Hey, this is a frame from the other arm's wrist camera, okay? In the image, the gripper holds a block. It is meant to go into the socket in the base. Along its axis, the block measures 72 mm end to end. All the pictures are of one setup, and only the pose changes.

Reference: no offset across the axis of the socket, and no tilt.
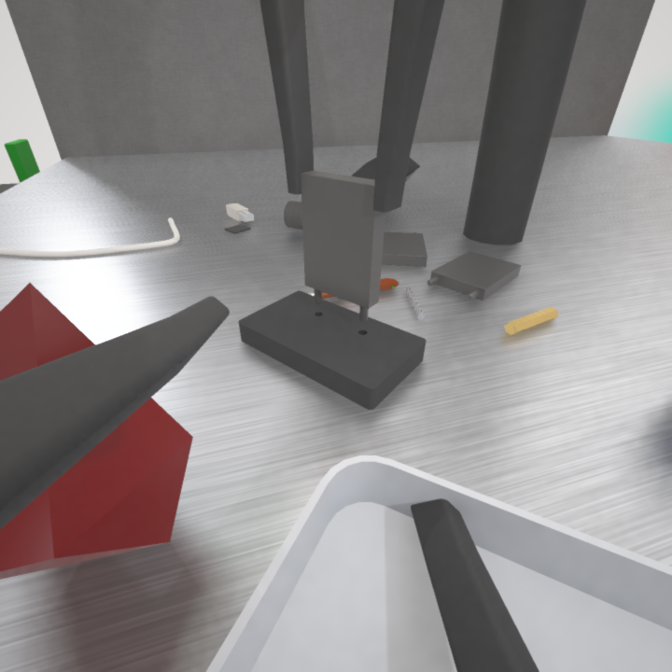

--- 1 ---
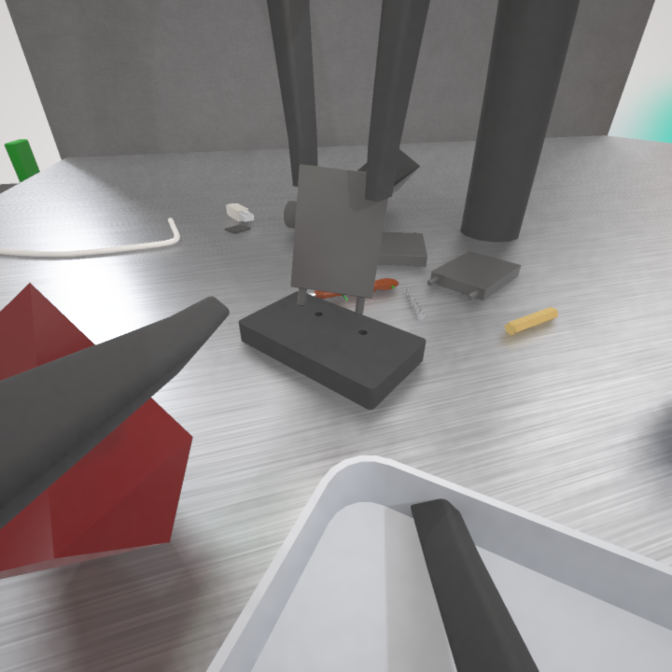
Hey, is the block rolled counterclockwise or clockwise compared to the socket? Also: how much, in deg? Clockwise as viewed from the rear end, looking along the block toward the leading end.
30 degrees counterclockwise

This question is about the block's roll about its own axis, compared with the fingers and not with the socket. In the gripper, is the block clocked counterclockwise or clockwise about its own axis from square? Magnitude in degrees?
30 degrees counterclockwise
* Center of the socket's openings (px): (339, 322)

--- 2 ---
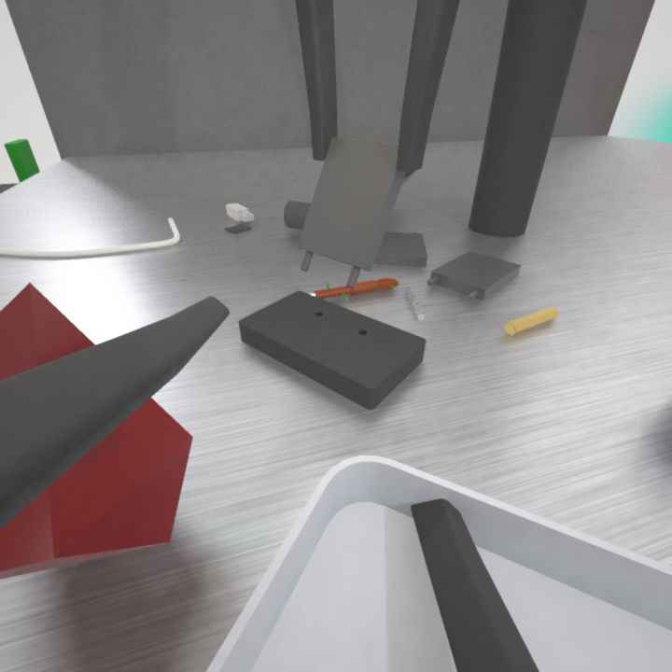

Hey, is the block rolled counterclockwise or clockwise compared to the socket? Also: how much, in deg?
0 degrees

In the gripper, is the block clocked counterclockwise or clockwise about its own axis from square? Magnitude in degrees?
0 degrees
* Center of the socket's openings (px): (339, 322)

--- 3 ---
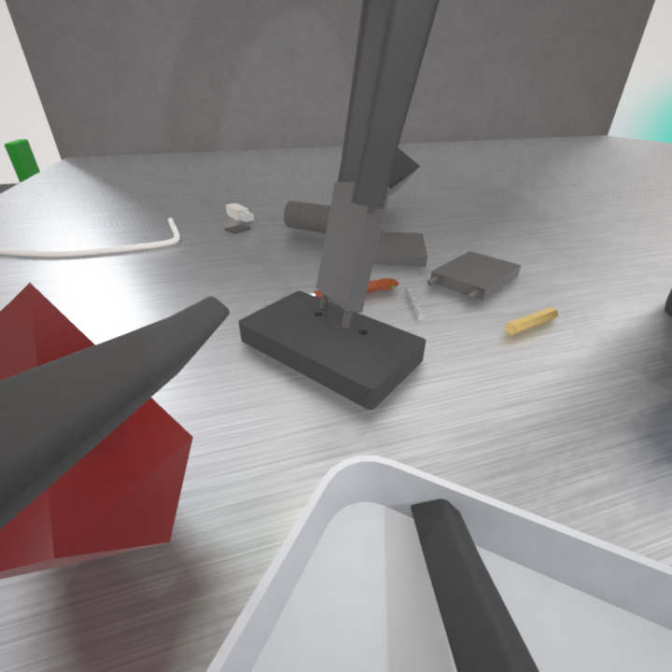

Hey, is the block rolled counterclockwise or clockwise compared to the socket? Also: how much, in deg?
30 degrees clockwise

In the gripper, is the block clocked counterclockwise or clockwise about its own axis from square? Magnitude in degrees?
14 degrees counterclockwise
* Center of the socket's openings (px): (339, 322)

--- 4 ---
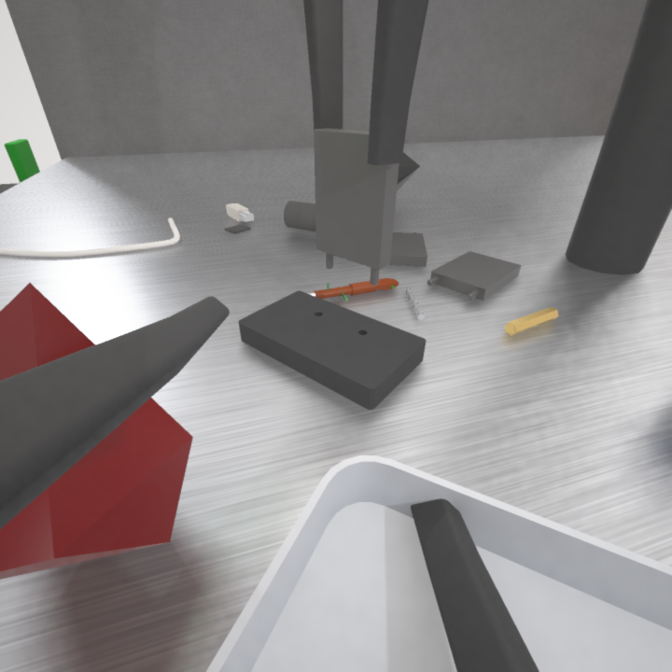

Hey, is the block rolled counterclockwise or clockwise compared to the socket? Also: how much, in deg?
3 degrees clockwise

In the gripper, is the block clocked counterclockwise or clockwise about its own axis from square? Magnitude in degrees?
20 degrees counterclockwise
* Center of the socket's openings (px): (339, 322)
